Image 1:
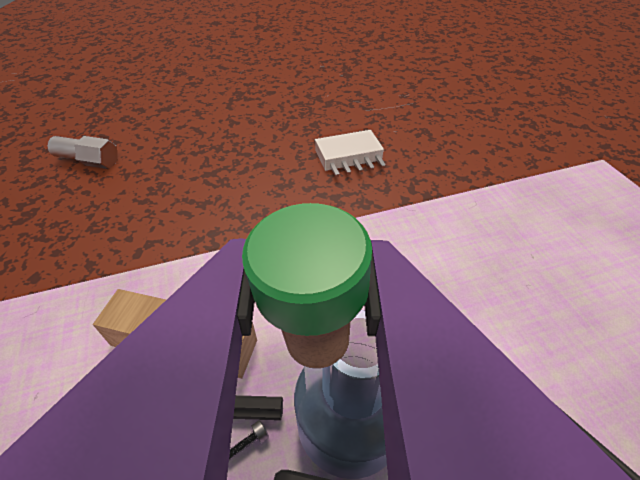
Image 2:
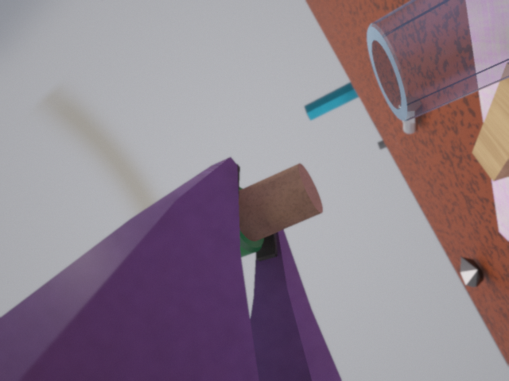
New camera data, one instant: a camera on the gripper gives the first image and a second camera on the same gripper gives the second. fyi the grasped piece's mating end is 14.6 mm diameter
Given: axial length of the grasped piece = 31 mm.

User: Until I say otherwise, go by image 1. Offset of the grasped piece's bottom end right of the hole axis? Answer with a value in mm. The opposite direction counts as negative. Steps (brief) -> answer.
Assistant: Tip at (317, 338), hole at (360, 341)
Gap along the axis ≈ 24.2 mm
Pushed straight in, it lands at (318, 383)
Its miss has a component of 39.2 px left
Scale that way ≈ 3.7 px/mm
Offset = 39.2 / 3.7 = 10.6 mm
=> -10.6
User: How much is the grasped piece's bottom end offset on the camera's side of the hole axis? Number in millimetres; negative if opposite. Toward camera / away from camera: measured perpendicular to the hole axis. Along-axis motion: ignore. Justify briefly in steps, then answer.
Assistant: Image 1: tip at (317, 338), hole at (360, 341)
Image 2: tip at (311, 187), hole at (385, 76)
Let g be the gap along the axis, d the offset away from image 1's camera, and s the offset to the right in image 1
s ≈ -10.6 mm
In image 1 it looks -0.8 mm out along the axis: 0.48 g + 0.88 d + 0.08 s = -0.8
In image 2 it looks 23.0 mm out along the axis: 0.98 g + 0.15 d - 0.13 s = 23.0
Solving: g = 24.1 mm, d = -13.1 mm
=> 13.1
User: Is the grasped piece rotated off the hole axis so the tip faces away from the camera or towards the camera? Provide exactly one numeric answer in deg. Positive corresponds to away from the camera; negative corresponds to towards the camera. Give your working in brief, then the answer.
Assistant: Tip at (317, 338)
30 mm back along its center line: (306, 248)
If it were straight, that would be at (315, 245)
The difference has a component of 3.4 px towards the camera
At about 4.76 px/mm, that's 3.4 / 4.76 = 0.7 mm
Its tail end leans asin(0.7 / 30) = 1° that way, so its tip points away from the camera
=> 1
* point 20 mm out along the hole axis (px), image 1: (366, 302)
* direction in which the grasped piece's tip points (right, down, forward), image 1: [0.05, 0.65, 0.76]
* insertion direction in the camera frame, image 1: [0.01, 0.66, 0.75]
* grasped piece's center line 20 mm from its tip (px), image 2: (245, 216)
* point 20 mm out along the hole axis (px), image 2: (300, 118)
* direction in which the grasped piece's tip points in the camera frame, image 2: [0.83, -0.40, -0.38]
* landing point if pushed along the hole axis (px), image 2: (416, 147)
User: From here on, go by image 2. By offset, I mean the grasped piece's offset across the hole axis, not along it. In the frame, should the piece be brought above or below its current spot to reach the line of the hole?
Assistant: Above
